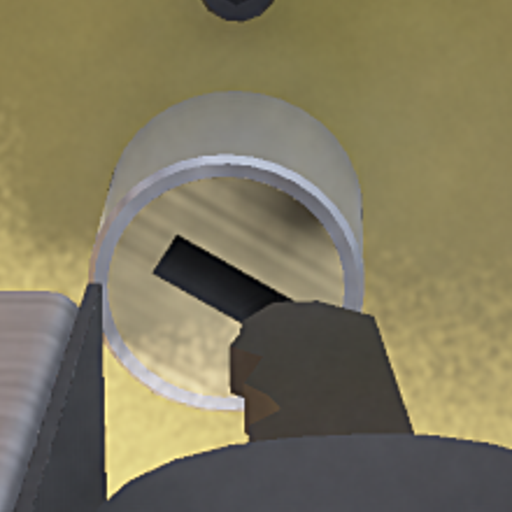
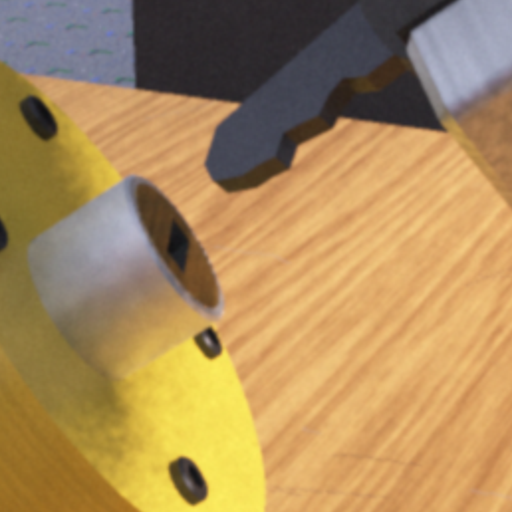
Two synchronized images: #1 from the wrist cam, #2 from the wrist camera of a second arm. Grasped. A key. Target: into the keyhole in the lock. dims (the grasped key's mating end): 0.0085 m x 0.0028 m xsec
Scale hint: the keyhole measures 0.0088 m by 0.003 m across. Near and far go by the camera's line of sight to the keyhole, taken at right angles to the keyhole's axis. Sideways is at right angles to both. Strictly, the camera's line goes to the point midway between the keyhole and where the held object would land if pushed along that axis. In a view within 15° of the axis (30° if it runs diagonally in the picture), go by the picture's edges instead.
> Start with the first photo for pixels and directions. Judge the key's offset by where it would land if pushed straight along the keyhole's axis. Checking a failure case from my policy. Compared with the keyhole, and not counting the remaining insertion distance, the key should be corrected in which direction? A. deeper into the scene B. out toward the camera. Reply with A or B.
A
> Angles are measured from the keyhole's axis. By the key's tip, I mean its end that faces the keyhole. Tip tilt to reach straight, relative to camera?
4.8° toward the camera.
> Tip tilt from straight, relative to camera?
4.8° away from the camera.
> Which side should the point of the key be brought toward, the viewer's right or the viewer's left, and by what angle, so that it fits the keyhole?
The viewer's right, 5.3°
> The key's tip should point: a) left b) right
b
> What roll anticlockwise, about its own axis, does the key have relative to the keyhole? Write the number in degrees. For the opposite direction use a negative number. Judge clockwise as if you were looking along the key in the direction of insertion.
+31.7
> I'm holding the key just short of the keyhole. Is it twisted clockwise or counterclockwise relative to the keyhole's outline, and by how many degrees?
Counterclockwise, 31.7 degrees.
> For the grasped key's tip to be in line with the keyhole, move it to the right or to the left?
Left
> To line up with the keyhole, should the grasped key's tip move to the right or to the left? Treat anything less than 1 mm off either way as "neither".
Left
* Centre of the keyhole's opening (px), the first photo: [226, 288]
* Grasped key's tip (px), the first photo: [296, 324]
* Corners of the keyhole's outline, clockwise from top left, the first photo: [176, 233], [300, 303], [274, 342], [151, 273]
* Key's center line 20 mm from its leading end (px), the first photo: [329, 463]
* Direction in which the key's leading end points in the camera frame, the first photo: [-0.11, -0.16, 0.98]
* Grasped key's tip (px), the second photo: [215, 179]
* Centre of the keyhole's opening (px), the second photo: [178, 245]
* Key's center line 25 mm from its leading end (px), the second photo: [414, 9]
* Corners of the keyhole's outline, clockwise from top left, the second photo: [172, 218], [189, 241], [183, 274], [166, 250]
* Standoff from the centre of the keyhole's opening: 6 mm
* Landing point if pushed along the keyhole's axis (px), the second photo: [165, 212]
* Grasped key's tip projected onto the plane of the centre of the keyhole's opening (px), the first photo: [297, 281]
